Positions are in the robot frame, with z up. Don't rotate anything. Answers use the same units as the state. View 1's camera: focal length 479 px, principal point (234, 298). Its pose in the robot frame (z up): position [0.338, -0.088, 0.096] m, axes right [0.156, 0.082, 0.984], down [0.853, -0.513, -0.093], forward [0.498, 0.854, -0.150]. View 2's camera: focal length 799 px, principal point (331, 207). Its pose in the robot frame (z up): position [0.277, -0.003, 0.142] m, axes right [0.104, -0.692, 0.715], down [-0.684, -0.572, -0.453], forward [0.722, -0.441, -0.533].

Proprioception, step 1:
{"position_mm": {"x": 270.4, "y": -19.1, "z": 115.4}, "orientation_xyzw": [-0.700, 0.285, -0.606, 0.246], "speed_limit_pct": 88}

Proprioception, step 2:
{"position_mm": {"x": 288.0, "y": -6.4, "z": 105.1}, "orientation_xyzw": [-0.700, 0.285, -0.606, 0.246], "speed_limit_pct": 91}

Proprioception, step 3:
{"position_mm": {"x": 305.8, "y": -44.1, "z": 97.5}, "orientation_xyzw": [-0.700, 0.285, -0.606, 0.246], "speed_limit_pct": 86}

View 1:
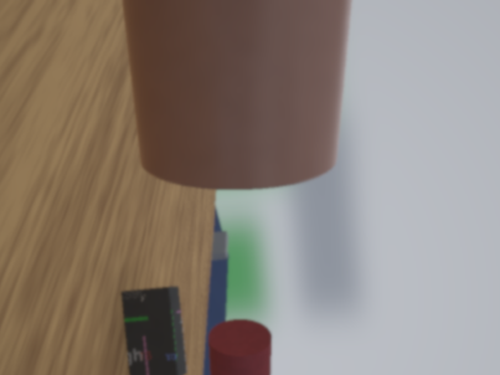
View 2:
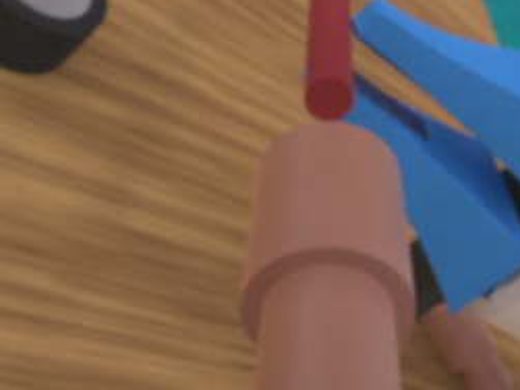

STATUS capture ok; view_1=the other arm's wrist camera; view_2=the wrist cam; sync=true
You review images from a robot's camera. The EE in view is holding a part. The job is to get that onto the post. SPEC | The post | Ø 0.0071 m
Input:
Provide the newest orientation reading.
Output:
[-0.700, 0.285, -0.606, 0.246]
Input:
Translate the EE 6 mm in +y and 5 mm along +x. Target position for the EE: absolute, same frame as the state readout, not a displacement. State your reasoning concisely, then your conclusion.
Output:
Now at {"x": 305.8, "y": -44.1, "z": 97.5}
Move by {"x": 5.0, "y": 6.0, "z": 0.0}
x: 305.8 + 5.0 = 310.8
y: -44.1 + 6.0 = -38.1
z: 97.5 + 0.0 = 97.5
Answer: {"x": 310.8, "y": -38.1, "z": 97.5}
